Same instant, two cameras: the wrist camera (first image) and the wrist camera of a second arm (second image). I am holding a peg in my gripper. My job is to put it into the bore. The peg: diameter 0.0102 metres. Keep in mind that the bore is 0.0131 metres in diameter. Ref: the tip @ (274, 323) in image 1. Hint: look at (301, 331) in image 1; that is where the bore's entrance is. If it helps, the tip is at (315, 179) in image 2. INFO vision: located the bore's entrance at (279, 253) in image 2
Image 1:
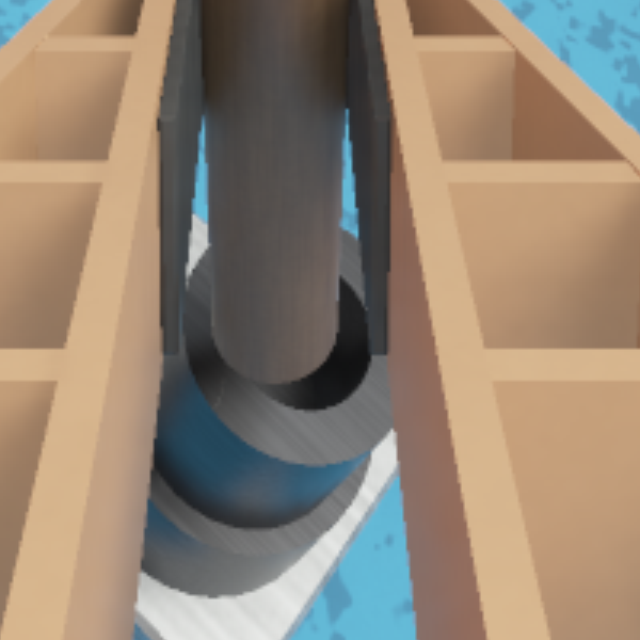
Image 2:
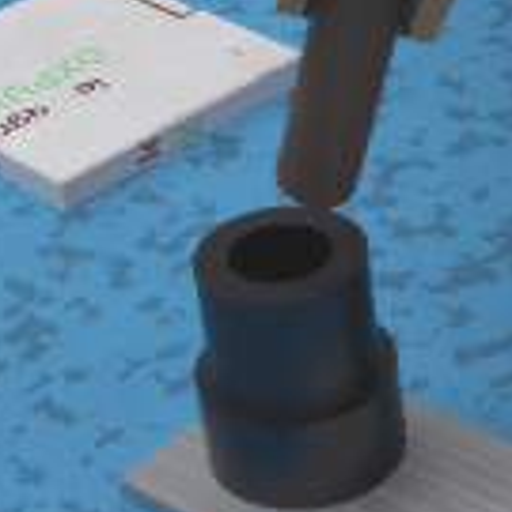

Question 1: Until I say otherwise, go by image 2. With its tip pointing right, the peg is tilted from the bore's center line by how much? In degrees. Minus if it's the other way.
-15
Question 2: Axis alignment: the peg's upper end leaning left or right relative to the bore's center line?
right
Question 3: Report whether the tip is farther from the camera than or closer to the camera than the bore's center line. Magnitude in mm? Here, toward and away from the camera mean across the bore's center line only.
2.6 mm farther
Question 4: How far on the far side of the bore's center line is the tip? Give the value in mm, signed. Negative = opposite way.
+2.6
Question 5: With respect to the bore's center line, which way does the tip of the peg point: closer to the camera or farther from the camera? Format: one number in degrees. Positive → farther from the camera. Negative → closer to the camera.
+12
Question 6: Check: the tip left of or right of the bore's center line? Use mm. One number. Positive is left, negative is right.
-5.5
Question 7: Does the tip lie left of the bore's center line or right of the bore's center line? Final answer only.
right
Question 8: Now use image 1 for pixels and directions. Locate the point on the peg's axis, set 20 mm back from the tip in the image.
(274, 163)
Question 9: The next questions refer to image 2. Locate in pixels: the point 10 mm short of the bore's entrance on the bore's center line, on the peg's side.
(270, 184)
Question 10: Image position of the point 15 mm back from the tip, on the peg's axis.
(338, 87)
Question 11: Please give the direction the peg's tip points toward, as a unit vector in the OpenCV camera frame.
[-0.13, 0.76, 0.64]
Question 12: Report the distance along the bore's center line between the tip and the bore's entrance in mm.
8.3 mm
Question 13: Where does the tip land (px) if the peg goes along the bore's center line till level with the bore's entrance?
(322, 236)
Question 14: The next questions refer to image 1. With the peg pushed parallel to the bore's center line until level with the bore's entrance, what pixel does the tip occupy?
(245, 363)
